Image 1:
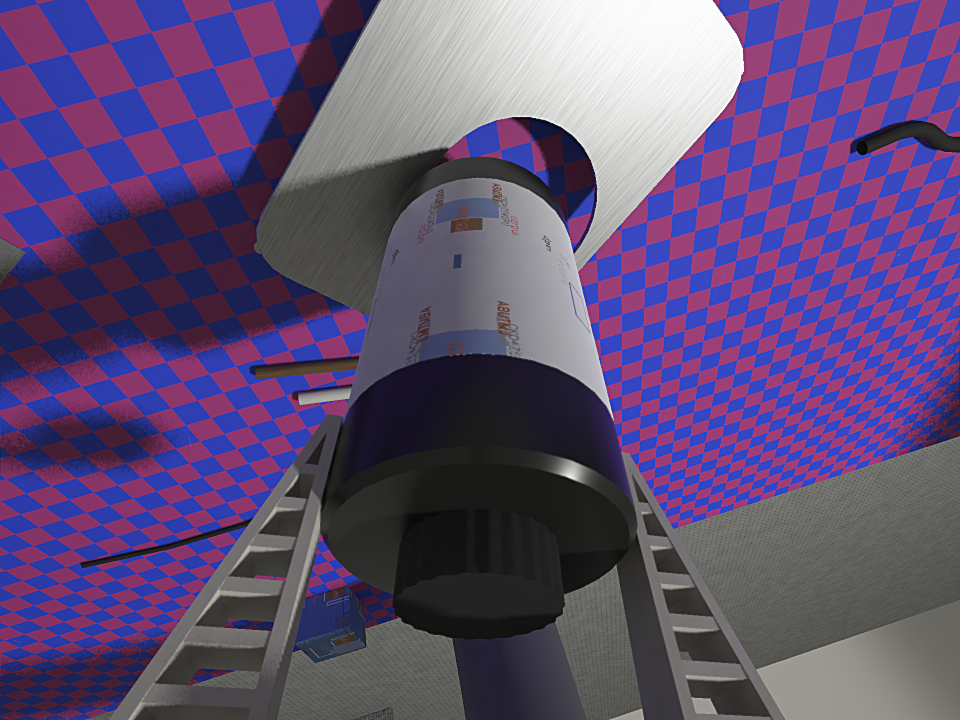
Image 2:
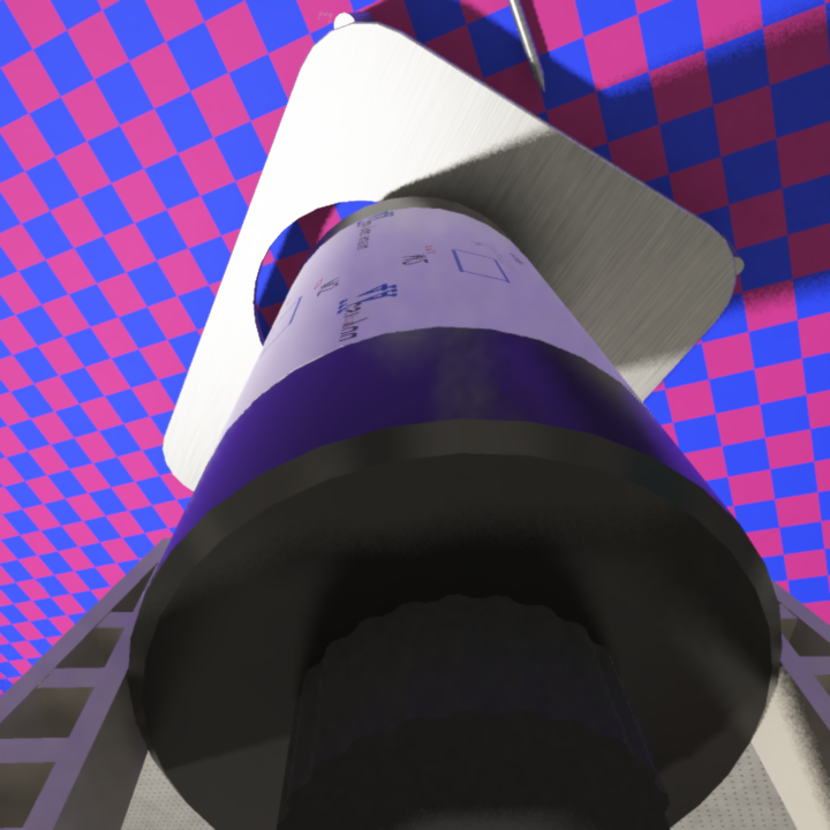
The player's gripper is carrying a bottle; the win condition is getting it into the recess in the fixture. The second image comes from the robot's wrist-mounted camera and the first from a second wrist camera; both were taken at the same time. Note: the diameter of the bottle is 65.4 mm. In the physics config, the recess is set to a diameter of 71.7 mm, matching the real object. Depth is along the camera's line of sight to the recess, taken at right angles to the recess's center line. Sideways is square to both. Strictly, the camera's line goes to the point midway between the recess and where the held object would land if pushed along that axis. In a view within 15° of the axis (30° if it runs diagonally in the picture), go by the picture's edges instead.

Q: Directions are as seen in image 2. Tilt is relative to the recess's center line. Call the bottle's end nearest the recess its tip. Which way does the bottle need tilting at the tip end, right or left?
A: Right

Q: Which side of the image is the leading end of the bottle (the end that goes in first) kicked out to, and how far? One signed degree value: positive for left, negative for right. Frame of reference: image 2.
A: 8°

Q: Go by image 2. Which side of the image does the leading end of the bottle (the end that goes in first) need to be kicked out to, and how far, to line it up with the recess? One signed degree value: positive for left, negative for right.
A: -8°

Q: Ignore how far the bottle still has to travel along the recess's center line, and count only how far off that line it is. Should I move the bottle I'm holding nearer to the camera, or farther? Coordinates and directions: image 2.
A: I should move it farther.

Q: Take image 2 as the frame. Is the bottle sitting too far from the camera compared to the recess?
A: No

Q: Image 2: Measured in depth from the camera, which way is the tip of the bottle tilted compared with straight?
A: Away from the camera

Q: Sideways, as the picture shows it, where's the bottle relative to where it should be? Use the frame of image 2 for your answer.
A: Too far right

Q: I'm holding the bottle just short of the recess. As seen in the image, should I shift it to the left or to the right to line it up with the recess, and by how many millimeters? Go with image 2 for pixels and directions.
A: To the left, 10.4 mm
